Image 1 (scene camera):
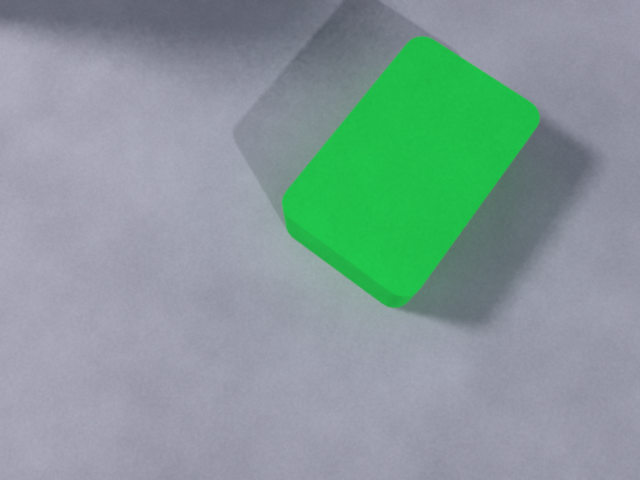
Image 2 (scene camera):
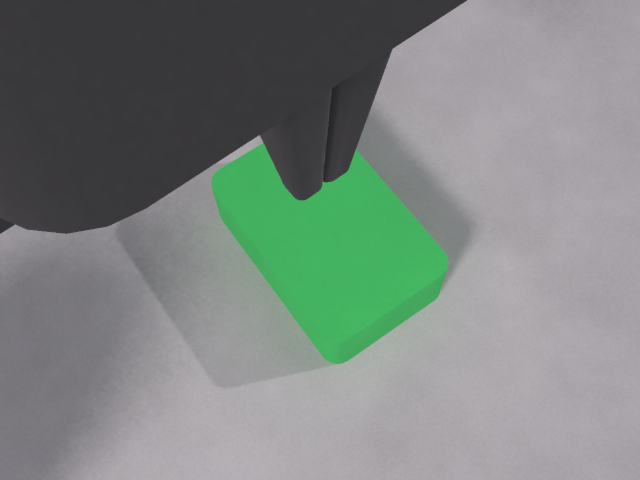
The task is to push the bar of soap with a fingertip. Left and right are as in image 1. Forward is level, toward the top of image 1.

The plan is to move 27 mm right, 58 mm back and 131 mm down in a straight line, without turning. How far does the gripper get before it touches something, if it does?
All the way
